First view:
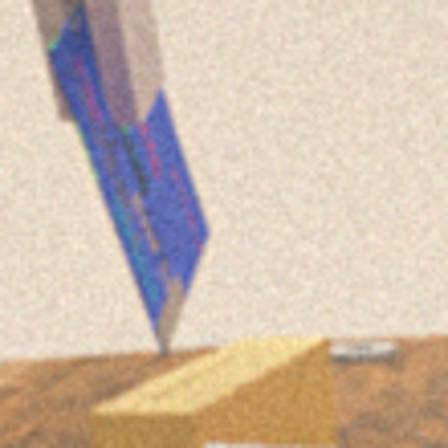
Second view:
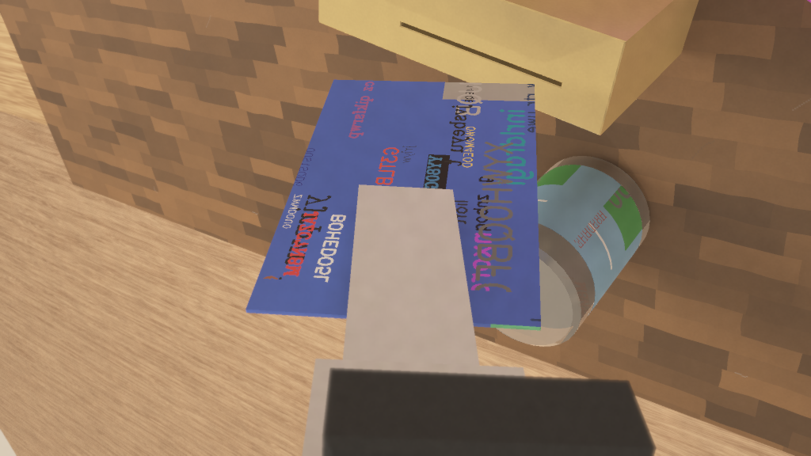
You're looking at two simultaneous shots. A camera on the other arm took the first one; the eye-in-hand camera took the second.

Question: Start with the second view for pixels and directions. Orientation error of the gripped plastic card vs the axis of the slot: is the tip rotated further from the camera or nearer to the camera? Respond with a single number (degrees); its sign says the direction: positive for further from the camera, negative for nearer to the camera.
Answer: 21
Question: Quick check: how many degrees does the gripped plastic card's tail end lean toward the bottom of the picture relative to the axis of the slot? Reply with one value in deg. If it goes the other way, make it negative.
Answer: 21
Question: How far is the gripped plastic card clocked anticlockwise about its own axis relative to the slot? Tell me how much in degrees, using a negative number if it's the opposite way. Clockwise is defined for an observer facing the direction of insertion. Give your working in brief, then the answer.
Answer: Across its tip, its midline runs from [339, 80] to [529, 85]
Matched to the slot, that would run from [338, 72] to [527, 93]
So it's rolled about 6° anticlockwise
=> 6
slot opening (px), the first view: [196, 376]
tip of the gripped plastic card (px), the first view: [188, 291]
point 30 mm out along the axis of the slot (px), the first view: [185, 264]
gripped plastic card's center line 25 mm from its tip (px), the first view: [160, 213]
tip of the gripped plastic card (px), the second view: [432, 82]
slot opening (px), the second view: [476, 53]
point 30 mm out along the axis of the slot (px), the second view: [416, 93]
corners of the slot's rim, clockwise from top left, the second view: [403, 23], [558, 81], [557, 85], [403, 27]
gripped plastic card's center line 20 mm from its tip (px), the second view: [425, 123]
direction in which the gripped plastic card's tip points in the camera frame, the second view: [0.12, -0.64, 0.76]
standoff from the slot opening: 22.6 mm
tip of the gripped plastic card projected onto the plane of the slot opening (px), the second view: [476, 53]
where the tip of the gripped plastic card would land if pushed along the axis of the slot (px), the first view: [196, 376]
